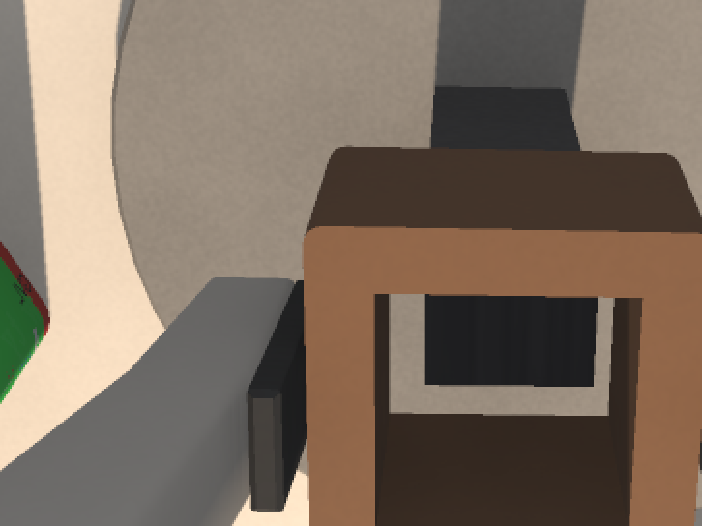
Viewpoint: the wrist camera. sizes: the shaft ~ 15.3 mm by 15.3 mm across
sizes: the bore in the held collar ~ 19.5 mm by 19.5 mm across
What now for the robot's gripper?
It's lined up and straight, so push it straight on.
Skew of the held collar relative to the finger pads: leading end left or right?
left
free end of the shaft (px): x=511, y=306
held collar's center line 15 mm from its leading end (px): x=504, y=382
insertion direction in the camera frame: [-0.04, -0.37, 0.93]
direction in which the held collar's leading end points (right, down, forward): [-0.03, -0.37, 0.93]
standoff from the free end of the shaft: 1.6 mm
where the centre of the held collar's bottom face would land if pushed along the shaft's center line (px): x=501, y=306
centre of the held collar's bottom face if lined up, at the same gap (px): x=511, y=313
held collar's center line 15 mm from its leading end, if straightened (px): x=506, y=381
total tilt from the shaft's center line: 1 deg
